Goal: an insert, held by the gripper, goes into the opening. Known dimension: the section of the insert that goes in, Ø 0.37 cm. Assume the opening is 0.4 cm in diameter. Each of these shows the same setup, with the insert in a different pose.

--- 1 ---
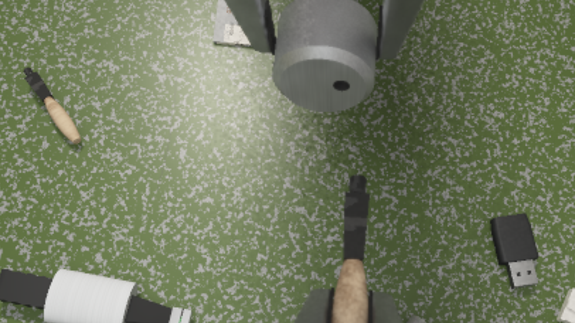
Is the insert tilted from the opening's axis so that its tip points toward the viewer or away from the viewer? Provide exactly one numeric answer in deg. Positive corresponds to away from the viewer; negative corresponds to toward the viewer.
0
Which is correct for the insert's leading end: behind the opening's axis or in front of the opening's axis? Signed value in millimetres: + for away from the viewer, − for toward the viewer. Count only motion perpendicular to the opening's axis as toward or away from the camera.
0.7
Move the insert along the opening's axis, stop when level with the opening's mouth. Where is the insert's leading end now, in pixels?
[363, 89]

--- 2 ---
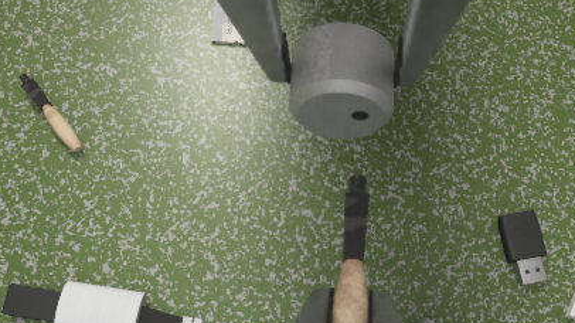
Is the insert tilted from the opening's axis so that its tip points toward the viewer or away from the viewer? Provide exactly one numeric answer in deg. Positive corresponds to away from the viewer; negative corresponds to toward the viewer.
3
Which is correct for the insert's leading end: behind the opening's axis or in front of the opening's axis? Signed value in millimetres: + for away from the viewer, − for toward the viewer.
0.0
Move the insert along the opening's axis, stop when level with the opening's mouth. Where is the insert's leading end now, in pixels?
[359, 115]

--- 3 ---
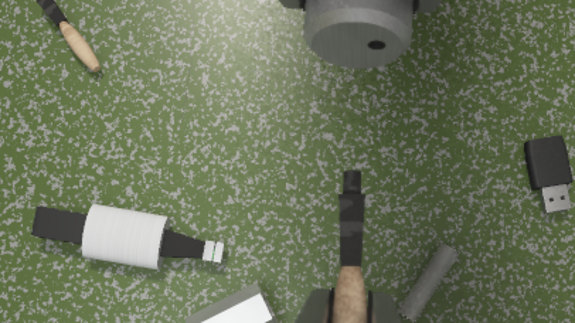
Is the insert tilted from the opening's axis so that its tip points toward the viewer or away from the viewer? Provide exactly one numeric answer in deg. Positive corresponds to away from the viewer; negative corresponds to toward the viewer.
-7
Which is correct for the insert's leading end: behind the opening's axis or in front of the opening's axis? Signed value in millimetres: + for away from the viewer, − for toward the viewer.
-3.7
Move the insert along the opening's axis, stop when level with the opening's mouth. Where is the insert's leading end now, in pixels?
[359, 35]

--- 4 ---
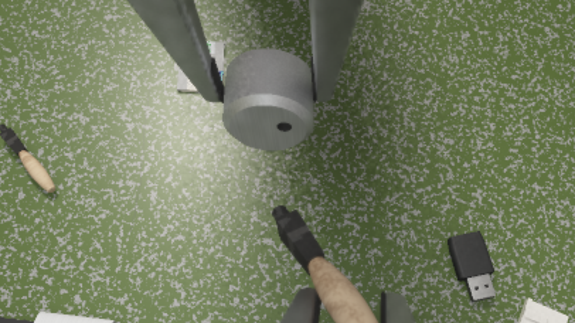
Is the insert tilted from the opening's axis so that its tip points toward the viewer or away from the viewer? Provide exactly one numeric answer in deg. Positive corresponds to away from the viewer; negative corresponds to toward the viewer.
25
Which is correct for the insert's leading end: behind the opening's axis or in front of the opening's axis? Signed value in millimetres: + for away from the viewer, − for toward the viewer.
-6.4
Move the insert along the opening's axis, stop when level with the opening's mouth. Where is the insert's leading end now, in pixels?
[282, 111]

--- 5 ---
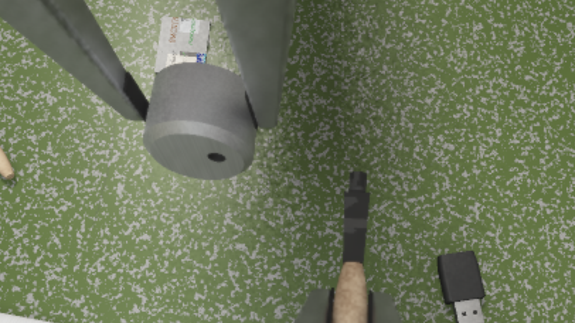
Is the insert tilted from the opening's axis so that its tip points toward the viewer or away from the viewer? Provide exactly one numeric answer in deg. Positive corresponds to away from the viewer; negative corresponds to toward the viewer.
-9
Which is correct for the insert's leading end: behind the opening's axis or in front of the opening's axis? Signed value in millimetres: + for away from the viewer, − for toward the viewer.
-5.5
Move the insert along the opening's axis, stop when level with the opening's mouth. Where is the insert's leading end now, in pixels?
[359, 162]

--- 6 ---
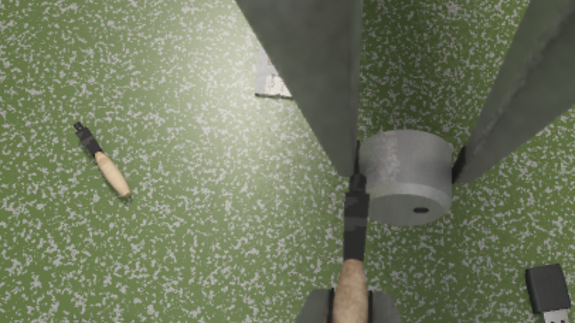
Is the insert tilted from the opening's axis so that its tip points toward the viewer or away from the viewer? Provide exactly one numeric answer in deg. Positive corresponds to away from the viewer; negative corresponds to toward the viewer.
0
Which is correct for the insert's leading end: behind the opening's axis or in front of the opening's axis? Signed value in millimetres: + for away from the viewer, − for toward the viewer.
-19.8
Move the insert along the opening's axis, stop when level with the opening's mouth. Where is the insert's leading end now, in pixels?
[358, 172]
